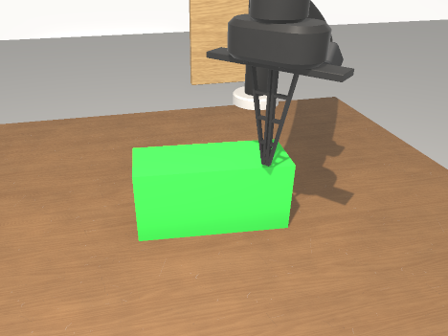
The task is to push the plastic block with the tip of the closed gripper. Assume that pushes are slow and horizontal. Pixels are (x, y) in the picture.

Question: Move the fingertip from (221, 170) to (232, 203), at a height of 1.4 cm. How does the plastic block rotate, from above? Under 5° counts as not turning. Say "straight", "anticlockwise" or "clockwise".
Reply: clockwise
